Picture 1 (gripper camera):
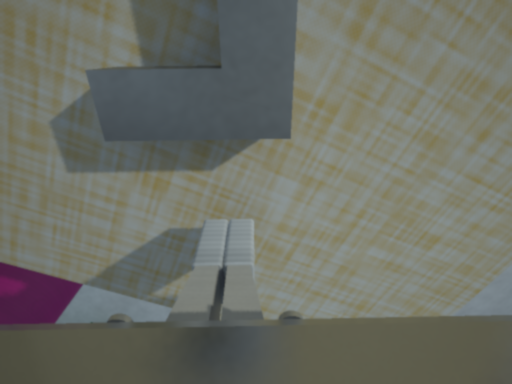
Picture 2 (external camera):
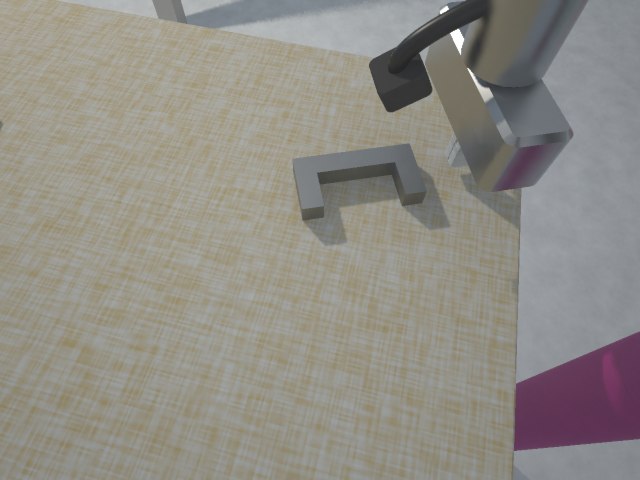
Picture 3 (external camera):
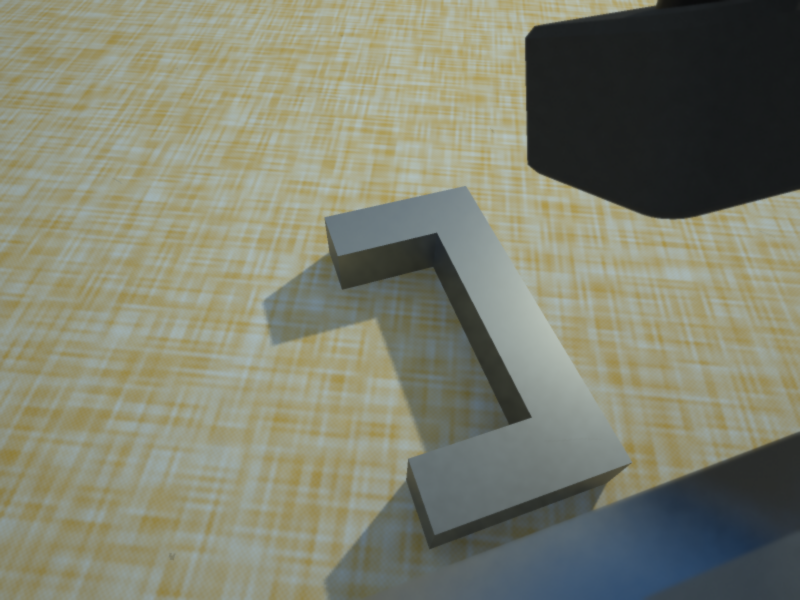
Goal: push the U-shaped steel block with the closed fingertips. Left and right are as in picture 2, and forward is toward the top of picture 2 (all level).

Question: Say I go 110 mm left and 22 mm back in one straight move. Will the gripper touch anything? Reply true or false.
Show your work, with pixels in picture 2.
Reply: Path of the gripper's tip: (456, 159) to (344, 175)
Height above the table: 13 mm to 13 mm
After 34 mm, a finger hits the U-shaped steel block at (414, 166).
Answer: true
